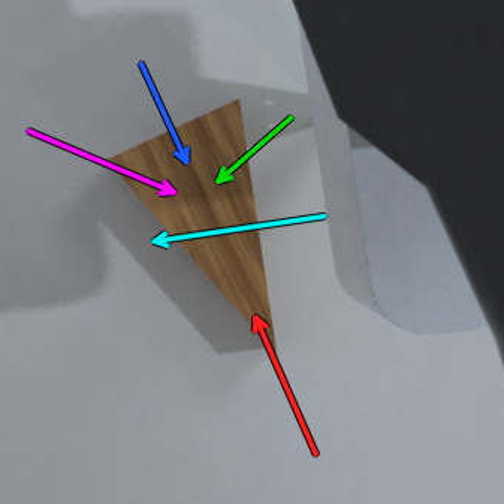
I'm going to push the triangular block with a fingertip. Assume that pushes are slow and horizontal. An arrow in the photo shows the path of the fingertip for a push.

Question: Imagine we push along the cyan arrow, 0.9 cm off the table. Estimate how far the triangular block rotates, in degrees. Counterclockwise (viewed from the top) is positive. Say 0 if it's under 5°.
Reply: -32
